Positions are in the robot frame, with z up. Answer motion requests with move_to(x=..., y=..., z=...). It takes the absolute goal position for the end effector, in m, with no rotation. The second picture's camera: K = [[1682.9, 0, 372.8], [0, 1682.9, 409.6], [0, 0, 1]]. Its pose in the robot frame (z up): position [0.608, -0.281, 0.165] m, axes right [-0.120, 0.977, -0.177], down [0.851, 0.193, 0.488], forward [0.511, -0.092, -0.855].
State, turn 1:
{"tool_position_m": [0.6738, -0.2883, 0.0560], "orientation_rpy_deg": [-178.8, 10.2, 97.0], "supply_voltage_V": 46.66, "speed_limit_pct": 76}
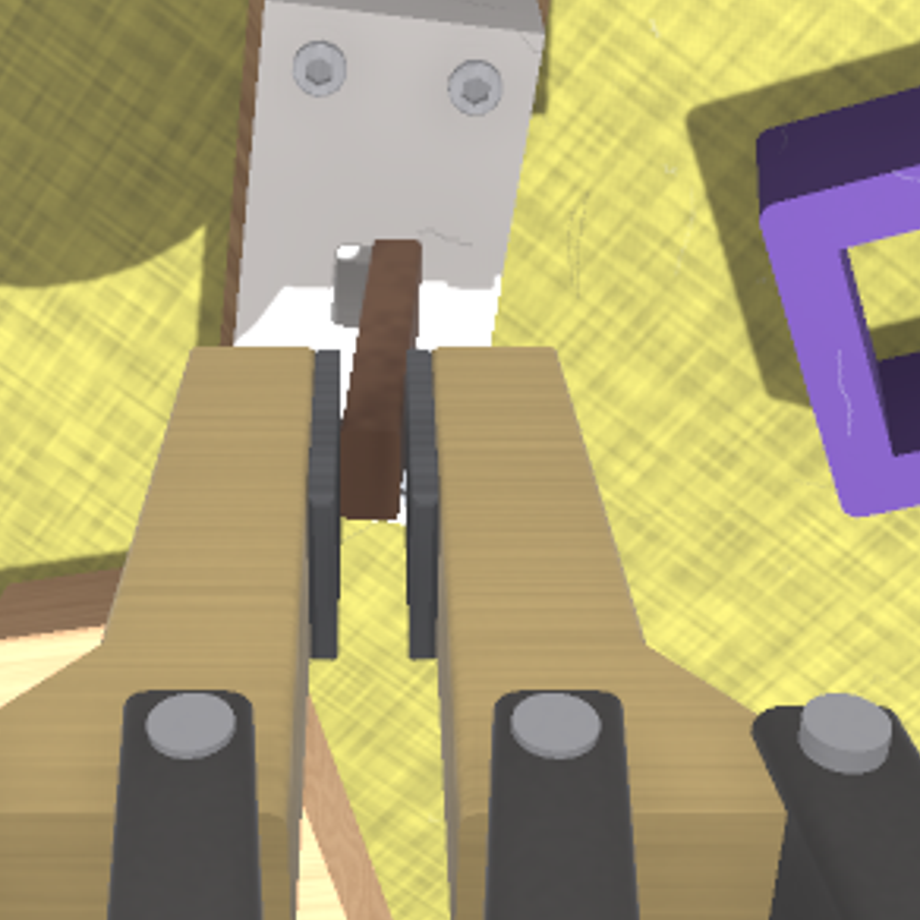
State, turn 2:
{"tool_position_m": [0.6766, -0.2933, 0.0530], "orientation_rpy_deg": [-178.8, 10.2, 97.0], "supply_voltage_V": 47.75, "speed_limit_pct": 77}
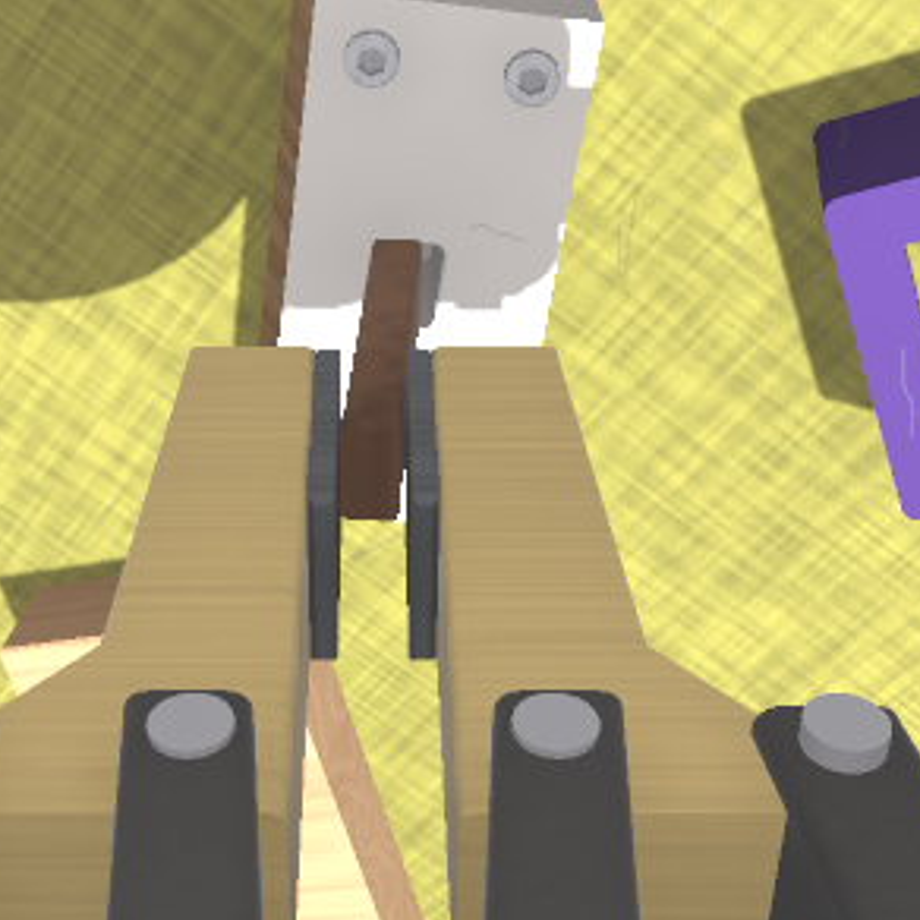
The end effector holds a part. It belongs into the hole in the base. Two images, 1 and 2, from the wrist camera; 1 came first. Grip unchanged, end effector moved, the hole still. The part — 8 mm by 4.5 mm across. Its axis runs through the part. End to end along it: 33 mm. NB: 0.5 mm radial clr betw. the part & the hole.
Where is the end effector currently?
[0.6766, -0.2933, 0.0530]
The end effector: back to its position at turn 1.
move_to(x=0.6738, y=-0.2883, z=0.0560)
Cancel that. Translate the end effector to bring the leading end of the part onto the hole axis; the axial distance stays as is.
move_to(x=0.6792, y=-0.2917, z=0.0527)
